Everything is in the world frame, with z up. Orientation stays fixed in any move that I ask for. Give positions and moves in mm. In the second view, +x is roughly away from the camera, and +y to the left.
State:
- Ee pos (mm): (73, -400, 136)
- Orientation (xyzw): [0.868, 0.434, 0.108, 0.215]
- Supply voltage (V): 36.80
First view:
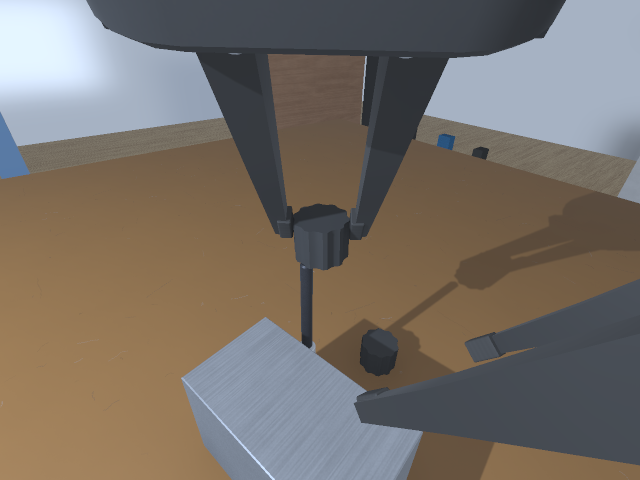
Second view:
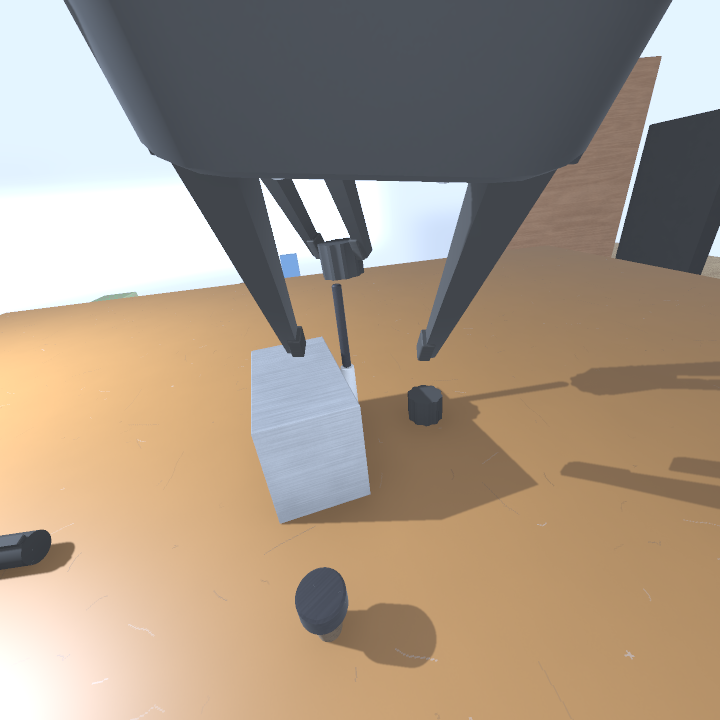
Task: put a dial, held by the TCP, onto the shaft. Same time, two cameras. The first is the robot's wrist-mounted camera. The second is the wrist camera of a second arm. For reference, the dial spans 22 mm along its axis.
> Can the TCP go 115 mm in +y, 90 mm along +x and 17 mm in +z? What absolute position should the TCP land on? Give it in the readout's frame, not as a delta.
(163, -285, 153)
